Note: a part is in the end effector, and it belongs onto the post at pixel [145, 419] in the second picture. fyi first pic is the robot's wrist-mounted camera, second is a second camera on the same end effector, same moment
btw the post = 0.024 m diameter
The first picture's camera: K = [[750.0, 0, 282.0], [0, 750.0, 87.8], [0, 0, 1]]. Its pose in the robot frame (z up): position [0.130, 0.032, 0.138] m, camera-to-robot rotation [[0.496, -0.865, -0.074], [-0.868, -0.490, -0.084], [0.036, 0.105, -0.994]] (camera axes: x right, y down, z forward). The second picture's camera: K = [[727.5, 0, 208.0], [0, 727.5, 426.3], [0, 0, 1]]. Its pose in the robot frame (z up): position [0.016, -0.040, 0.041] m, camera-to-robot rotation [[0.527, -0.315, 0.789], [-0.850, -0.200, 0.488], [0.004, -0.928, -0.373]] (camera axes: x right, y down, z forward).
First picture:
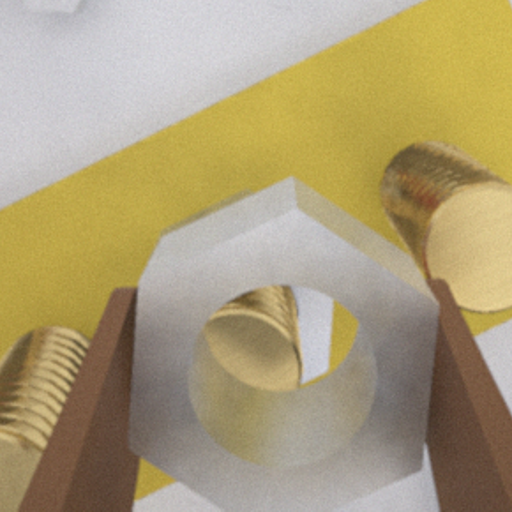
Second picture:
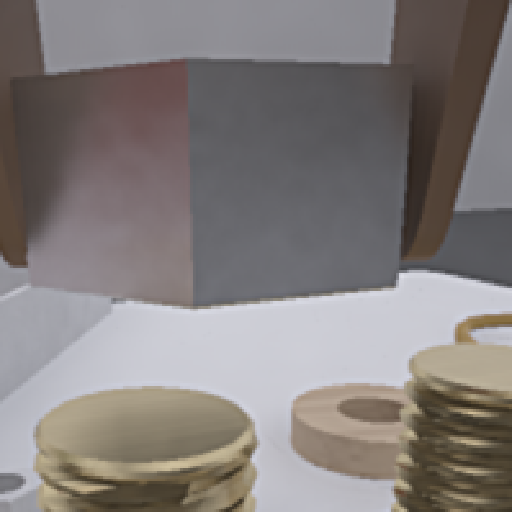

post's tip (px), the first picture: (236, 373)
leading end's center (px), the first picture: (280, 315)
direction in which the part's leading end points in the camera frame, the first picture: [-0.01, -0.09, 1.00]
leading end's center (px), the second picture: (219, 272)
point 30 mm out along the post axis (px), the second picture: (136, 107)
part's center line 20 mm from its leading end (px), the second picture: (217, 85)
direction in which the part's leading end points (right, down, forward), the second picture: [0.02, 0.94, 0.35]
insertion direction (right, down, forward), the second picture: [0.00, 0.93, 0.37]
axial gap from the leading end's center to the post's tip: 12.7 mm
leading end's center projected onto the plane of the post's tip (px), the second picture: (218, 374)
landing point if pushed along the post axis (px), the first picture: (278, 285)

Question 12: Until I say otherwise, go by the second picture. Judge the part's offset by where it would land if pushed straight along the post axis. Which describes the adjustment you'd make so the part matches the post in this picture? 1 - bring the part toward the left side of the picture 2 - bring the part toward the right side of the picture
1

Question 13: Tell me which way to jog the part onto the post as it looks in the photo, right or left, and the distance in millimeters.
Left, 8.4 millimeters

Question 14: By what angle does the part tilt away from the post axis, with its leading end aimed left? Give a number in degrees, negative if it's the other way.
-1

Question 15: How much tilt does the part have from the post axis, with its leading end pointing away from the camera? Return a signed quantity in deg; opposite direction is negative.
-1

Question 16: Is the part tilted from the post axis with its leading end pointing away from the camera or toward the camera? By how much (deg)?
toward, 1 degree

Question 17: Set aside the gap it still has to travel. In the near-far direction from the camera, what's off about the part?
It's too far from the camera.

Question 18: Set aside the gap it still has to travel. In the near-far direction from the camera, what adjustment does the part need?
Move it nearer the camera.
